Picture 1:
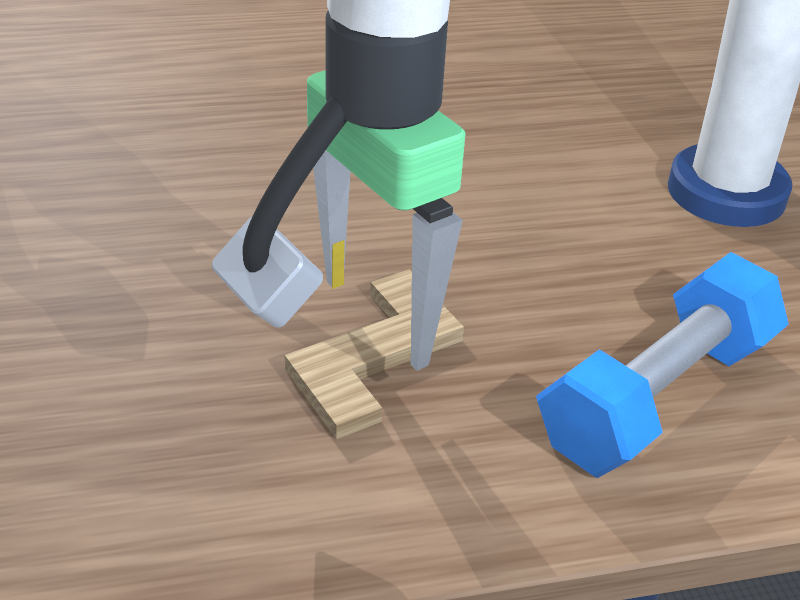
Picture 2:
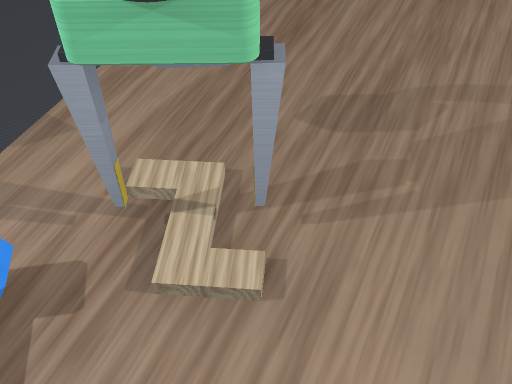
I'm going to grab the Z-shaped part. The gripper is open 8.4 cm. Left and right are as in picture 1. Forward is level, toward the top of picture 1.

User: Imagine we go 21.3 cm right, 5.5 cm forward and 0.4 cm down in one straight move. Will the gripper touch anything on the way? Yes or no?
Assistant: Yes
